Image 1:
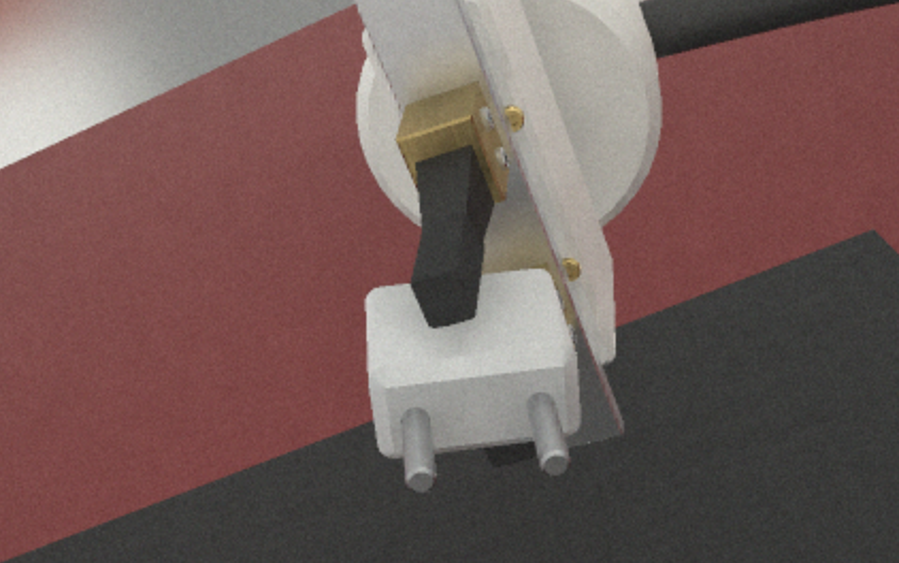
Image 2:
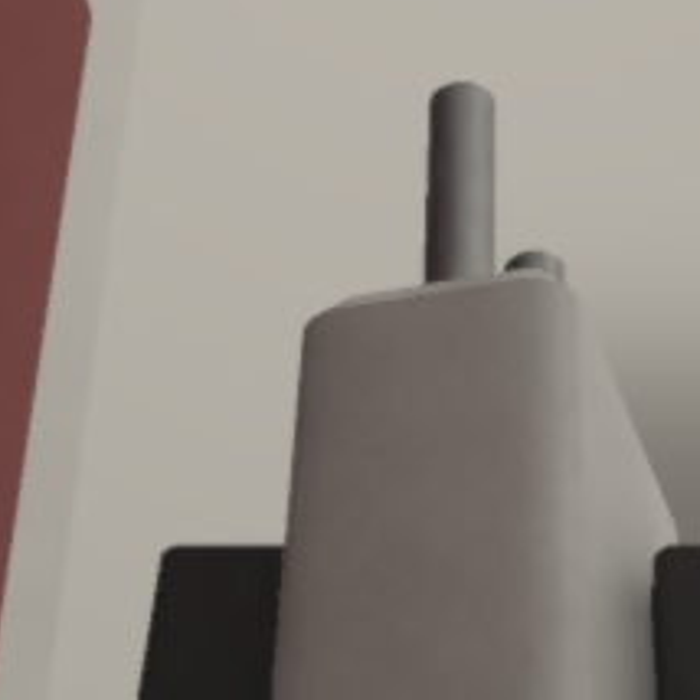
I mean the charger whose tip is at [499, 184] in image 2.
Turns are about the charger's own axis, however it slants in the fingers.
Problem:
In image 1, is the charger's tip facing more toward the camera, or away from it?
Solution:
toward
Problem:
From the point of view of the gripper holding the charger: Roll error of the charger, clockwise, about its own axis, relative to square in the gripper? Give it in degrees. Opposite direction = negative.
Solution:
-15
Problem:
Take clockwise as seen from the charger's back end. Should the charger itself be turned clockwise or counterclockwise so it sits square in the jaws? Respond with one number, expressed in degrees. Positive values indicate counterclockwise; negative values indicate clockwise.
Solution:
-15
